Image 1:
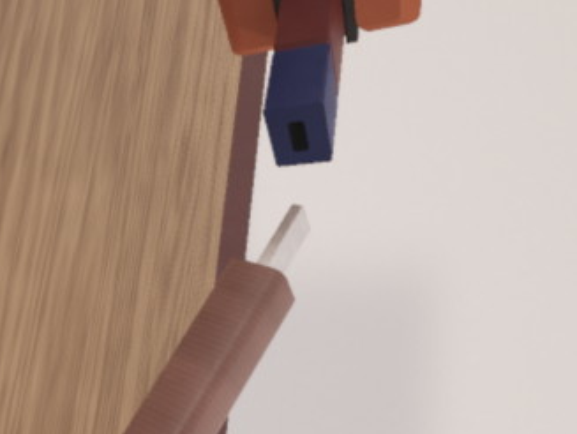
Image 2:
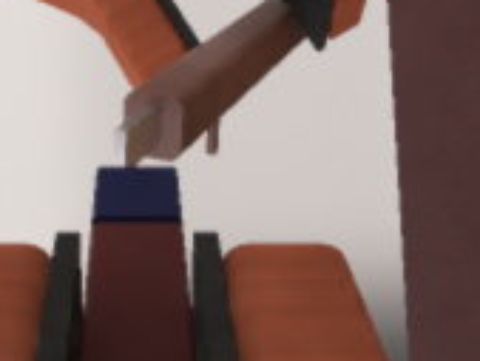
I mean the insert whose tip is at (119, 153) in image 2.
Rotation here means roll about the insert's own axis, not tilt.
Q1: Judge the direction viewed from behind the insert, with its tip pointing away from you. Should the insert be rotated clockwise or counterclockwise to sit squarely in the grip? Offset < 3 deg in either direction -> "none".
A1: clockwise
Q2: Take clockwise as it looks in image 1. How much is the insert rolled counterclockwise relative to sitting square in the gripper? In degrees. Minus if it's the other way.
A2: 34
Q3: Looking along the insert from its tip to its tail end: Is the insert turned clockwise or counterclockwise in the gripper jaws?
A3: clockwise
